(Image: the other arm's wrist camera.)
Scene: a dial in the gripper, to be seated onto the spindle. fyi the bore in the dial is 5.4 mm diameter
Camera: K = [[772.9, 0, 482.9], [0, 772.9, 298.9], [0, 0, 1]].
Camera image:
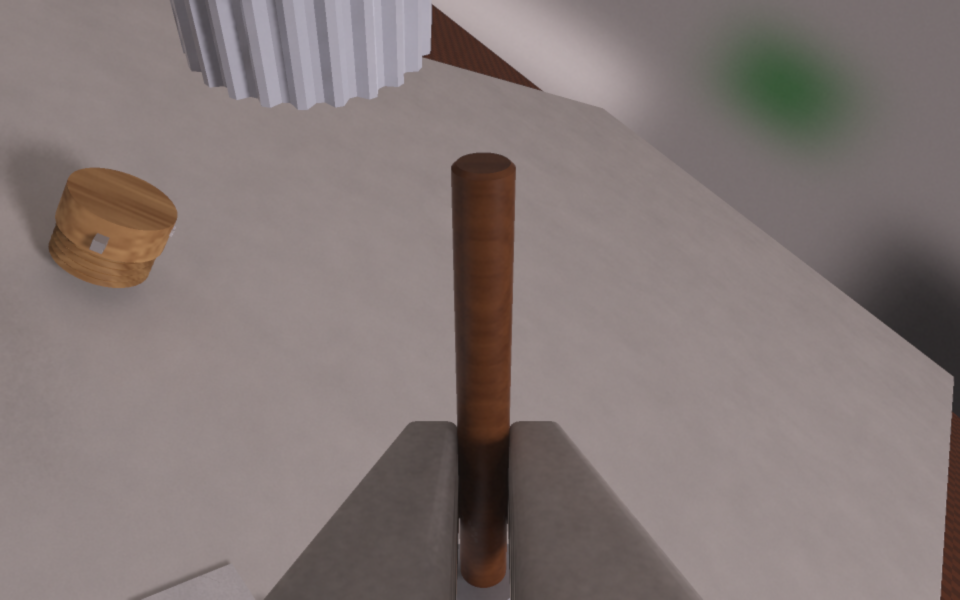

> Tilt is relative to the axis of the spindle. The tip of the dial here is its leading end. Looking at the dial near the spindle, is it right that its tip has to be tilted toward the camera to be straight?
Yes

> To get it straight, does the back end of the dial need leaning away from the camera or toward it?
Away from the camera

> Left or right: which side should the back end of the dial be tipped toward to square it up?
Left

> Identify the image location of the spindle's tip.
(483, 162)

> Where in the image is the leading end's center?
(310, 37)

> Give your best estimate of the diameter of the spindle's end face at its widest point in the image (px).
55

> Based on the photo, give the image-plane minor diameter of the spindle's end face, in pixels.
21

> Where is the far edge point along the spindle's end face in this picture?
(480, 152)

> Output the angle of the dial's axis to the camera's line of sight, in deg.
60

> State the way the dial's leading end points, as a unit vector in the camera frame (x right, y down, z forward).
[-0.06, 0.66, 0.75]

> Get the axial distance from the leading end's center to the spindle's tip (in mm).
9

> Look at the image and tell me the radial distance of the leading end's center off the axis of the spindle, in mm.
12
